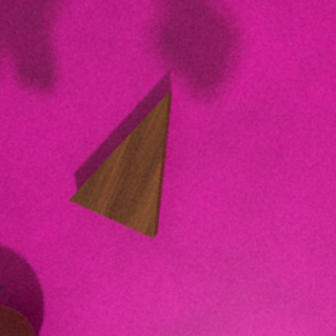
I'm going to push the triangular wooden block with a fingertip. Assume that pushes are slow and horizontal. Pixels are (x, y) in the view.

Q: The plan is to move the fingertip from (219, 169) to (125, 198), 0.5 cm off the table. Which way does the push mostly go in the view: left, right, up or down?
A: left

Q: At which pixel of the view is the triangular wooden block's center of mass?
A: (133, 175)

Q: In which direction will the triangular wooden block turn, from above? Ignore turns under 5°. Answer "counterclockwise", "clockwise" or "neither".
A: clockwise
